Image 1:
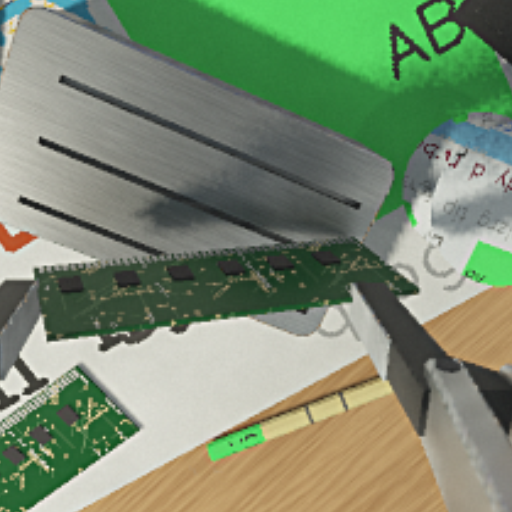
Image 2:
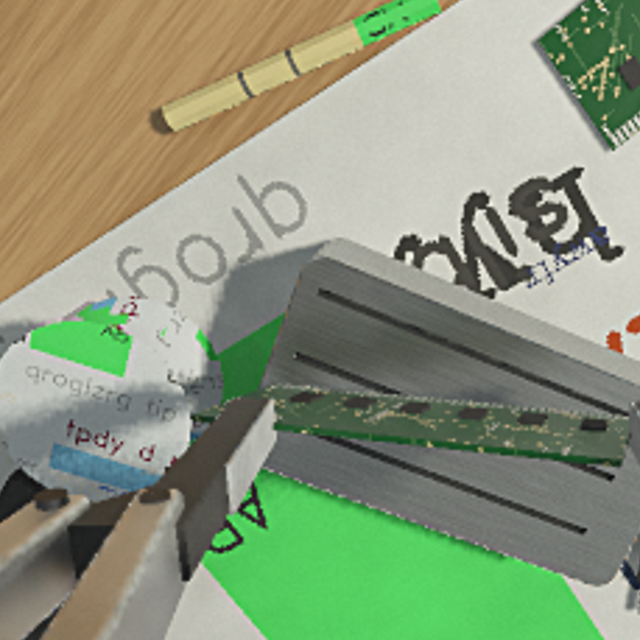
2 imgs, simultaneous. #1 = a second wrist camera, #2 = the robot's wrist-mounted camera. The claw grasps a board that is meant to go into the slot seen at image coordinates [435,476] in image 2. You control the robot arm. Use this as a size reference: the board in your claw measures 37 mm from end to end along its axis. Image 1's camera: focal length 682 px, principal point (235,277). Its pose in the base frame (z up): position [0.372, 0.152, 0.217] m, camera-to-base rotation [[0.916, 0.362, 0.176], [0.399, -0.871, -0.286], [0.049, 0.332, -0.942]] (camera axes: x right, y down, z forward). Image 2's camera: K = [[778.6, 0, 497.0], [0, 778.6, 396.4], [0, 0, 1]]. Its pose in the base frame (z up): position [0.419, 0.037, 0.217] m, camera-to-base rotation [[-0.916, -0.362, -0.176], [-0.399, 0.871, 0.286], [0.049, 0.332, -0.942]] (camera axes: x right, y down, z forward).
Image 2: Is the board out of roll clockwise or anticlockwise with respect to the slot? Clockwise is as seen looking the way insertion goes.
Anticlockwise

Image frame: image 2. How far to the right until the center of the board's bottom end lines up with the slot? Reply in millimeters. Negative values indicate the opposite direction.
-1.7

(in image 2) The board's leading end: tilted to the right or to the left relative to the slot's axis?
Right

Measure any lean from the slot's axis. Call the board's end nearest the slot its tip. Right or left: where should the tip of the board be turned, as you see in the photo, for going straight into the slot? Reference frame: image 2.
left

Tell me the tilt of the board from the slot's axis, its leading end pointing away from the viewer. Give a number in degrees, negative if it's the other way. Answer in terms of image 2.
+6

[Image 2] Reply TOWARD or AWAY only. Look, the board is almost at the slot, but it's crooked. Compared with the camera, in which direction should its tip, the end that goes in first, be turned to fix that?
TOWARD

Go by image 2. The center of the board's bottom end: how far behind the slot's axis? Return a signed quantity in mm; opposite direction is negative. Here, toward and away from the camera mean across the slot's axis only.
-28.2

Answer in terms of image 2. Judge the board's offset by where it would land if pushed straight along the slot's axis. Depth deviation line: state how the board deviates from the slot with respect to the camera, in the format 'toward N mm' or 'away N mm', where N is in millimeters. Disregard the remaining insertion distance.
toward 28.2 mm
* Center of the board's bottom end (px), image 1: (205,253)
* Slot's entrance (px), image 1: (216,145)
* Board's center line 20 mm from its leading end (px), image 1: (228,283)
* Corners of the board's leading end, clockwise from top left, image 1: (42,266), (346,237), (345,242), (42,271)
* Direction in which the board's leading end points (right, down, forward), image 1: [-0.33, -0.42, 0.84]
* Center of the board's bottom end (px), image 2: (445,402)
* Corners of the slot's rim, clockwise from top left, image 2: (280,415), (582,527), (578,533), (277,422)
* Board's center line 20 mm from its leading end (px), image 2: (418,420)
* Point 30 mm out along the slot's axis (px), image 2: (431,529)
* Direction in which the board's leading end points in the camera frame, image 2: [0.24, -0.21, 0.95]
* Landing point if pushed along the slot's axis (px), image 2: (446,382)
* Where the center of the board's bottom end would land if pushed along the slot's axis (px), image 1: (204,237)

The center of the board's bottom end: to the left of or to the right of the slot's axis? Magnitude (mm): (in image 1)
Left, 3.7 mm

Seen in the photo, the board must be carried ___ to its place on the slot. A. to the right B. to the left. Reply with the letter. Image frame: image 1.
A
